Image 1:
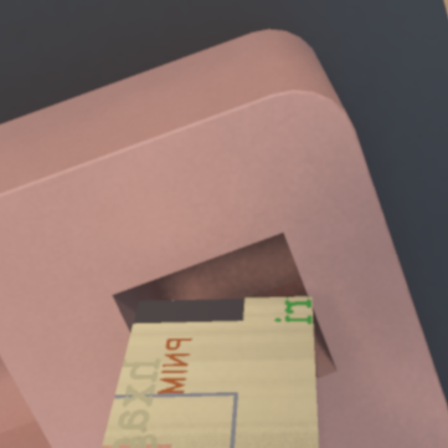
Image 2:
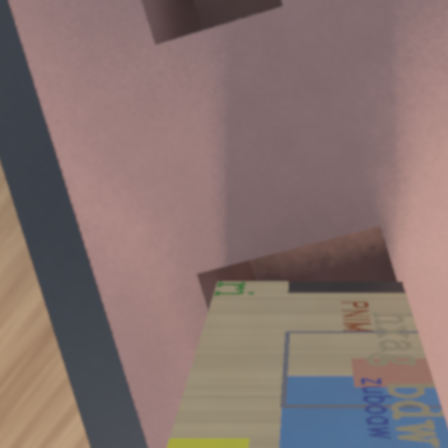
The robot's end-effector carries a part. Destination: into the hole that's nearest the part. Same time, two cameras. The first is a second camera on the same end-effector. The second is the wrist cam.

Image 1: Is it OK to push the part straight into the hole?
No. Swing the part's back end 8 deg right, pivoting on its tip. Roll it 17 deg counterclockwise, as seen from its back end. Then push it straight in.
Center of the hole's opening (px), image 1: (228, 334)
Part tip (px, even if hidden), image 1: (230, 366)
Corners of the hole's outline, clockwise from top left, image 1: (111, 295), (283, 232), (337, 371), (177, 429)
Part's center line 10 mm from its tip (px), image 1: (225, 418)
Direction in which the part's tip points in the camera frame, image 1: [0.01, -0.37, 0.93]
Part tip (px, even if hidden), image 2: (310, 370)
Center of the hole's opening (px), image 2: (315, 342)
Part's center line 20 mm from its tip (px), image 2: (310, 443)
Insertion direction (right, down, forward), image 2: [0.15, -0.08, 0.99]
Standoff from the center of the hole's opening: 8.0 mm
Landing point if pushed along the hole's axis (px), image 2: (317, 346)
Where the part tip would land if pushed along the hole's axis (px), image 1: (226, 331)
